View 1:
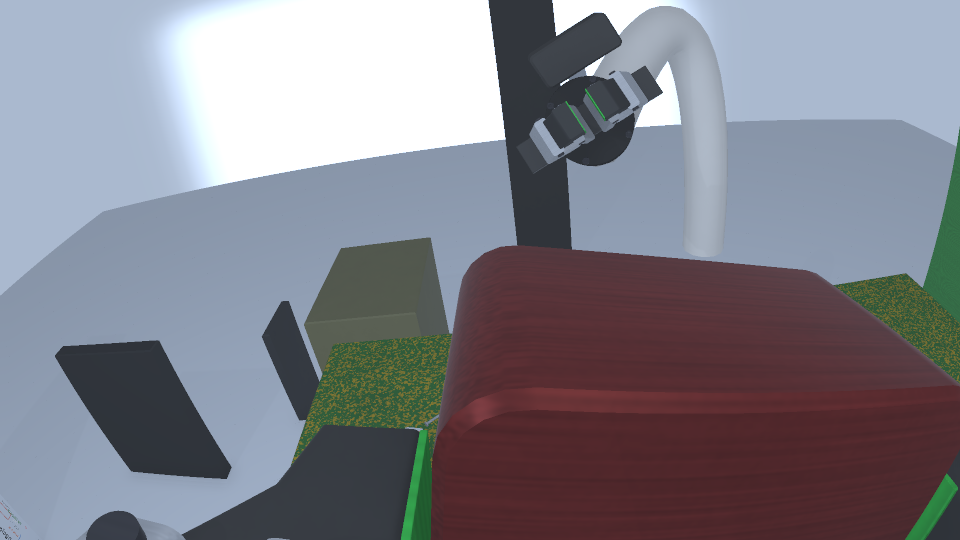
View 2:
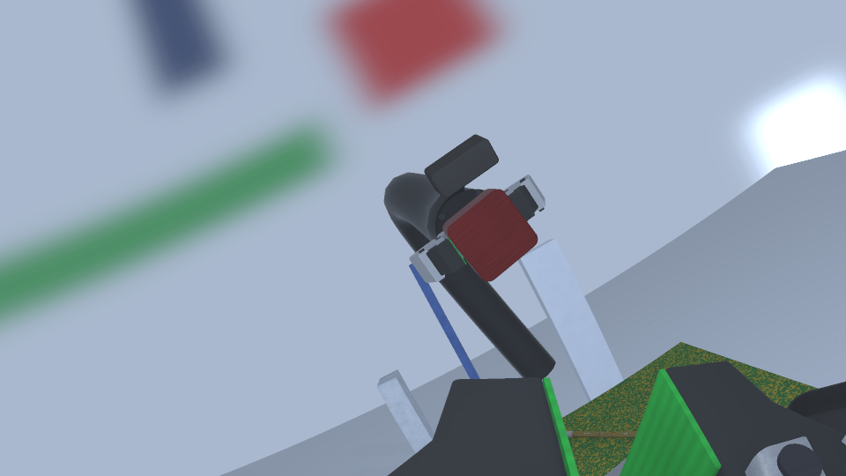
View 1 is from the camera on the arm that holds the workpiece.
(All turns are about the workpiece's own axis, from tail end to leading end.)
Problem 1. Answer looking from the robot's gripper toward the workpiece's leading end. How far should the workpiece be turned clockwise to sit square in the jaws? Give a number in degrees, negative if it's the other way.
-4.4

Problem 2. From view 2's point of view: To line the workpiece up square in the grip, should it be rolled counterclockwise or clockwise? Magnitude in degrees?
4.4° clockwise

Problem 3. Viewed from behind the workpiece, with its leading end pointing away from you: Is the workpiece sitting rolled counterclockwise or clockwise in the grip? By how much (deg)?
4.4° clockwise
